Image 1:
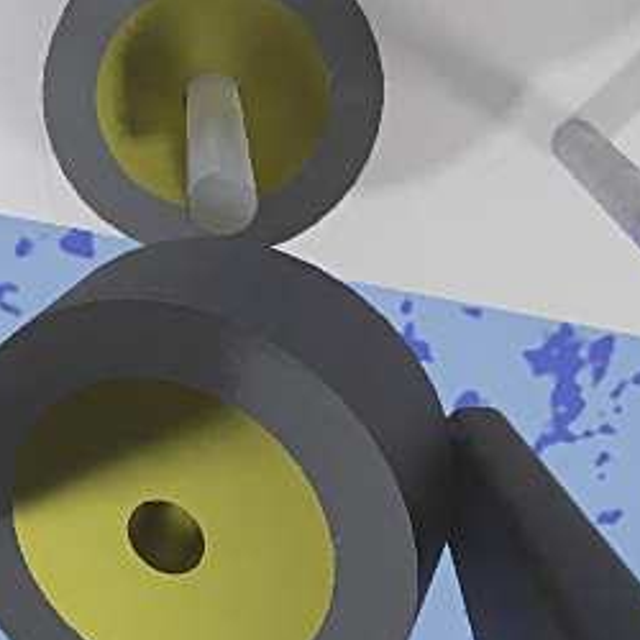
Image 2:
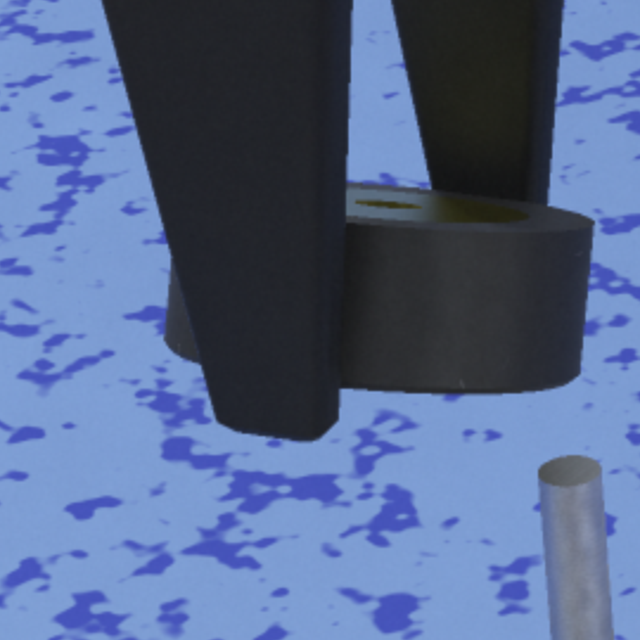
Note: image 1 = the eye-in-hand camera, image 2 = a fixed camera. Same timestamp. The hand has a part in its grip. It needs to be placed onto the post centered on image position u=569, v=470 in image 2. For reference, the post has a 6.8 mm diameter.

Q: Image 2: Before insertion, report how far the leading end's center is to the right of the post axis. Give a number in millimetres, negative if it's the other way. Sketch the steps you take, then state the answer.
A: Leading end at [373, 362], post at [569, 470]
Gap along the axis ≈ 10.4 mm
Pushed straight on, it lands at [381, 447]
Its miss has a component of 185.4 px to the left
Scale that way ≈ 9.36 px/mm
Offset = 185.4 / 9.36 = 19.8 mm
Answer: -19.8
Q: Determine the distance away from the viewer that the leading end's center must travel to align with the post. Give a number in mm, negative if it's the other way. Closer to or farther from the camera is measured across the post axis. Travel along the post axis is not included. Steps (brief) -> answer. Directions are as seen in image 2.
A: Image 2: leading end at [373, 362], post at [569, 470]
Image 1: leading end at [232, 448], post at [223, 203]
Let g be the gap along the axis, d the offset away from image 2's camera, and s the offset to the right in image 2
s ≈ -19.8 mm
In image 2 it looks 13.5 mm out along the axis: 0.87 g + 0.48 d + 0.01 s = 13.5
In image 1 it looks -1.4 mm across the axis (right is positive): -0.93 d - 0.37 s = -1.4
Solving: g = 10.6 mm, d = 9.4 mm
Answer: -9.4
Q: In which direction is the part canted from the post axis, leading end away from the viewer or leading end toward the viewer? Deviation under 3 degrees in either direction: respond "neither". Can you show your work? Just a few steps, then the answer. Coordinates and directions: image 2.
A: If it were straight, the part would be seen about 63° from end-on
It's seen about 82° from end-on
Its back end leans 82 - 63 = 19° away from the viewer, so its leading end points toward the viewer
Answer: toward
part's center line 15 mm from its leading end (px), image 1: [174, 525]
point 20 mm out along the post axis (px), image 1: [230, 277]
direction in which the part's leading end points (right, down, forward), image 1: [0.37, -0.31, 0.87]
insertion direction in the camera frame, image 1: [0.00, -0.34, 0.94]
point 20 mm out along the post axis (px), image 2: [556, 304]
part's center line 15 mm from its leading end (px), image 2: [386, 224]
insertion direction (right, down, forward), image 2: [0.02, 0.92, 0.38]
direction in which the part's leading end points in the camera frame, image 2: [-0.10, 0.99, 0.02]
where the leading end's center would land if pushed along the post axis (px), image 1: [228, 400]
